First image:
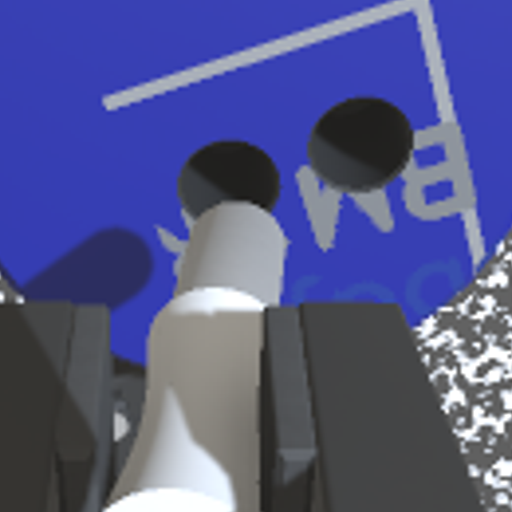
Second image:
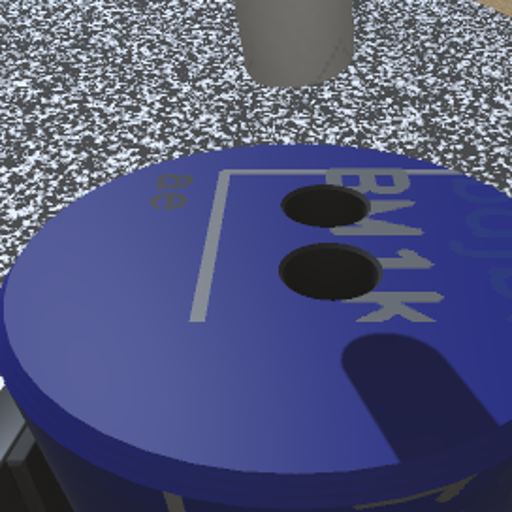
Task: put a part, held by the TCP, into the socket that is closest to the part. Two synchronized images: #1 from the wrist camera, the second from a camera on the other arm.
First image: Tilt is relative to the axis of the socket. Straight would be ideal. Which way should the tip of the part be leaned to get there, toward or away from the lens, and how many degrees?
Toward the lens, 5°

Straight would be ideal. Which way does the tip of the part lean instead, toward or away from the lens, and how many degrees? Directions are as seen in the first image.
Away from the lens, 5°

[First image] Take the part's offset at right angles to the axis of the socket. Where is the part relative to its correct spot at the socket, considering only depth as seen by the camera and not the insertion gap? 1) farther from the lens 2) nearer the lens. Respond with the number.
2

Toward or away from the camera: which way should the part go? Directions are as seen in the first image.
Away from the camera

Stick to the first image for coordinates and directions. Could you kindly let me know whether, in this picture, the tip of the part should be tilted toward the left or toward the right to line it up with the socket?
The tip should be tilted toward the left.

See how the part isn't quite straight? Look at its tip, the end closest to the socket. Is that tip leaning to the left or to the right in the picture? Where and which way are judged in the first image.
Right
